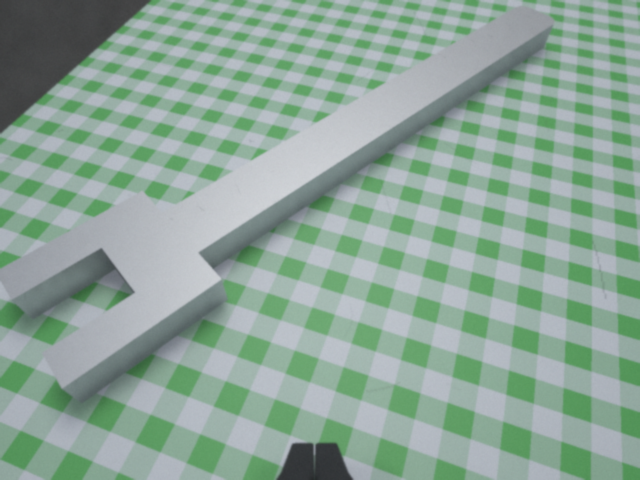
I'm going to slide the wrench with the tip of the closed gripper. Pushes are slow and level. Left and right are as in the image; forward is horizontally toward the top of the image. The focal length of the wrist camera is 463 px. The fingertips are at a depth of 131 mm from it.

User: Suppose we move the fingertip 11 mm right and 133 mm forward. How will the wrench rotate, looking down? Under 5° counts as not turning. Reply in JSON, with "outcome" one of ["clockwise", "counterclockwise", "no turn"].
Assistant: {"outcome": "no turn"}

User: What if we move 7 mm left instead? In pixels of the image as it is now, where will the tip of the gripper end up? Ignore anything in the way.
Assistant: [291, 459]
